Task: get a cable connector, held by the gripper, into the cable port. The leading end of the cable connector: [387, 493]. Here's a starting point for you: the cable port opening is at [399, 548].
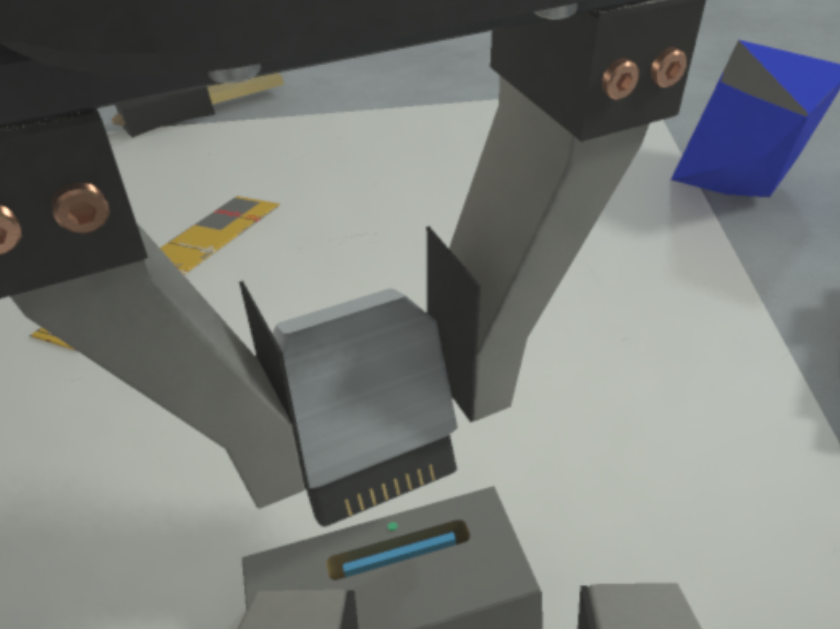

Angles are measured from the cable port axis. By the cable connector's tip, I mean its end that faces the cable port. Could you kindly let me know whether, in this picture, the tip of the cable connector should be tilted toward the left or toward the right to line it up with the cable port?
The tip should be tilted toward the left.
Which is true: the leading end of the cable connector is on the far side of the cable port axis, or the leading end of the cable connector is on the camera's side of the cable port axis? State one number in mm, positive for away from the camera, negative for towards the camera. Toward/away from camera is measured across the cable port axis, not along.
3
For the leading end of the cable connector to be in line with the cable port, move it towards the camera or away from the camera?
Towards
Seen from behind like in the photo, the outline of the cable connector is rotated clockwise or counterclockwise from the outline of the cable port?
counterclockwise
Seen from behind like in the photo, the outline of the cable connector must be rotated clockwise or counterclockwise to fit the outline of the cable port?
clockwise
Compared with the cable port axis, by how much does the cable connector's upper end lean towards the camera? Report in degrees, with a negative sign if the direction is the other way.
-16
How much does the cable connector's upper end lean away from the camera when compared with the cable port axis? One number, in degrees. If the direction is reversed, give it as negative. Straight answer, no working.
16
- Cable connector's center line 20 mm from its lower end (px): [364, 400]
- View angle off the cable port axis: 39°
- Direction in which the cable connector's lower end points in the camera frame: [0.17, 0.90, 0.40]
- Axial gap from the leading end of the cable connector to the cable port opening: 14 mm
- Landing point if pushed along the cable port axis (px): [397, 539]
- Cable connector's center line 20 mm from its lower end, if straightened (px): [370, 416]
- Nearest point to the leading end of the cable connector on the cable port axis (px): [388, 502]
